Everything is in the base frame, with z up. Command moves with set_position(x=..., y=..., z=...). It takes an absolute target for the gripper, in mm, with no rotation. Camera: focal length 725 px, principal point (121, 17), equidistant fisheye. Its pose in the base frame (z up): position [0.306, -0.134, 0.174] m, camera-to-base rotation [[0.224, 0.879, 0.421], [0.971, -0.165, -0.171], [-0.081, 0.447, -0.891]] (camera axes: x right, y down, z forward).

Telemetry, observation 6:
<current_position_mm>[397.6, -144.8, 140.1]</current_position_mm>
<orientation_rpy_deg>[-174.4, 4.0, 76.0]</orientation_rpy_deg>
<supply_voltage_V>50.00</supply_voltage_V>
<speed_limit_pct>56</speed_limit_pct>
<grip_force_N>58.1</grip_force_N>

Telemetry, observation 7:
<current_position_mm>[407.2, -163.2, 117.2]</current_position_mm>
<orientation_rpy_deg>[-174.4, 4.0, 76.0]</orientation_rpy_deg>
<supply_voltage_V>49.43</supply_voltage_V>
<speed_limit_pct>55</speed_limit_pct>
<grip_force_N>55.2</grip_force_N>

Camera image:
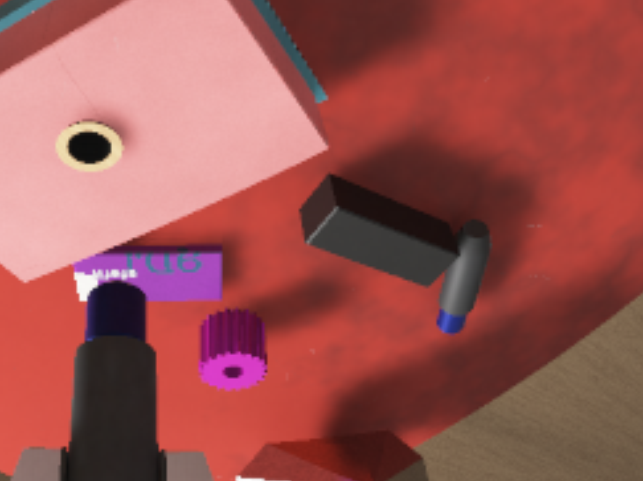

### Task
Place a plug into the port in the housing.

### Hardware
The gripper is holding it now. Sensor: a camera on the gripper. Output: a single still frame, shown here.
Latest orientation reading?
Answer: [-174.4, 4.0, 76.0]
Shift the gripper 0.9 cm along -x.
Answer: set_position(x=398.2, y=-163.2, z=117.2)
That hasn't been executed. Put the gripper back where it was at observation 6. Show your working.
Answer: Now at [407.2, -163.2, 117.2]
Move by [-9.6, 18.4, 22.9]
x: 407.2 - 9.6 = 397.6
y: -163.2 + 18.4 = -144.8
z: 117.2 + 22.9 = 140.1
Answer: set_position(x=397.6, y=-144.8, z=140.1)
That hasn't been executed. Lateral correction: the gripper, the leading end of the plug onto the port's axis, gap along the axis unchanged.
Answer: set_position(x=418.9, y=-174.2, z=116.4)
